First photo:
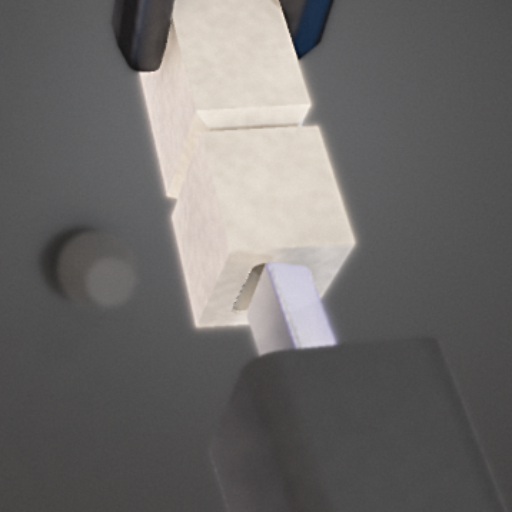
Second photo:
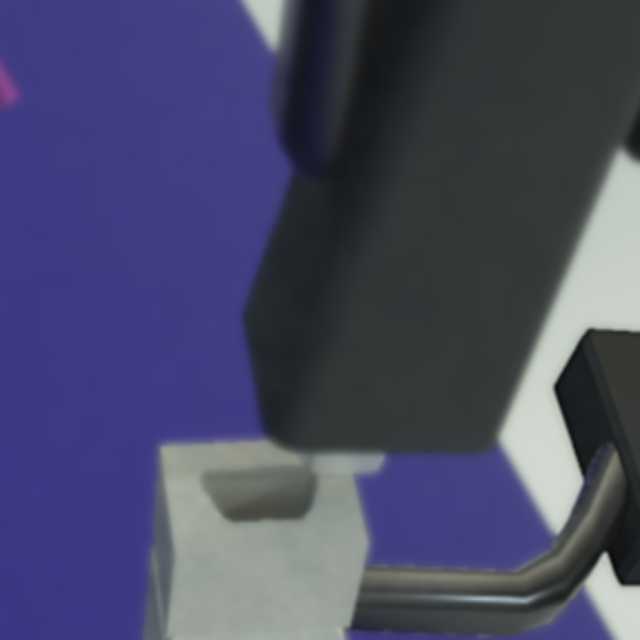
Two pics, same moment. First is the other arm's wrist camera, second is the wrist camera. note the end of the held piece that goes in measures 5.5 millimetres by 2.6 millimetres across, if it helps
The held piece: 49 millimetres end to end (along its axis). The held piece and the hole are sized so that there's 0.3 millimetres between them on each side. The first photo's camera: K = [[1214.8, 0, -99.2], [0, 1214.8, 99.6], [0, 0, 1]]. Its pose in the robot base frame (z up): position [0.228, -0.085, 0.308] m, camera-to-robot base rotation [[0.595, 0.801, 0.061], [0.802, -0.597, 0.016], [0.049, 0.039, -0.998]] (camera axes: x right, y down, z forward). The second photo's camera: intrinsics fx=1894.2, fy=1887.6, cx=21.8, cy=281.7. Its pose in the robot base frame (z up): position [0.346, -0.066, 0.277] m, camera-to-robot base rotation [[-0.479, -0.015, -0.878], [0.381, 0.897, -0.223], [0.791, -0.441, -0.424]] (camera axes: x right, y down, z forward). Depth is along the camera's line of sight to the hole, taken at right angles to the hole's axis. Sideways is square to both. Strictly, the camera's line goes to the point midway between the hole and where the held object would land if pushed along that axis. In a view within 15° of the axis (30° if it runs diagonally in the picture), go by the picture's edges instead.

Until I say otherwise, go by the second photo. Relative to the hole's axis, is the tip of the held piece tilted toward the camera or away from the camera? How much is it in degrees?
Away, 0.5 degrees

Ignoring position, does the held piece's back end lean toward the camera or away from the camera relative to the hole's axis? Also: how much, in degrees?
Toward, 0.5 degrees

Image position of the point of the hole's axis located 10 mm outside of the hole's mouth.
(282, 369)

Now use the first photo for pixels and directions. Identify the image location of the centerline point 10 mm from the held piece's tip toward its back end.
(340, 461)

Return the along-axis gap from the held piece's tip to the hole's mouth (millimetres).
2 mm

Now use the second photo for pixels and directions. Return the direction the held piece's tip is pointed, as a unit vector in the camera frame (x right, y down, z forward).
[-0.10, 0.65, 0.75]

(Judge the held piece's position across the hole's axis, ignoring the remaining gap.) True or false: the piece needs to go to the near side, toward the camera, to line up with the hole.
True

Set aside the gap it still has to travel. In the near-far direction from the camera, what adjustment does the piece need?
Move it nearer the camera.

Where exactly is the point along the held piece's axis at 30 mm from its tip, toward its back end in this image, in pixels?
(507, 12)

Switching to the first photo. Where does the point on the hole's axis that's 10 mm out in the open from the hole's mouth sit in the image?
(316, 458)

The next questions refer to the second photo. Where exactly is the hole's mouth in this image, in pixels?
(262, 493)

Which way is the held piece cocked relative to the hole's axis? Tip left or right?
Left

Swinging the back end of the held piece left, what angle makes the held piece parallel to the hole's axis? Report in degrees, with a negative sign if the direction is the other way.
5.8

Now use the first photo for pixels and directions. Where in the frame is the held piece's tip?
(278, 286)

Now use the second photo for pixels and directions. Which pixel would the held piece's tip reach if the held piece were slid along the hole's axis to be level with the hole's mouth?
(333, 474)

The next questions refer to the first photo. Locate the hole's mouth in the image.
(271, 288)

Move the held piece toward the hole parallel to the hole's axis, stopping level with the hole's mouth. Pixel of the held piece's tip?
(270, 257)

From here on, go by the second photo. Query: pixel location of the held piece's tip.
(337, 452)

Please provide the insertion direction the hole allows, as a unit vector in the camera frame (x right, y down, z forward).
[0.00, 0.68, 0.74]

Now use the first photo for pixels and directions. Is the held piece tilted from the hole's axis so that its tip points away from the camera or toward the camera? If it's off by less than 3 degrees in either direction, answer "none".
Away
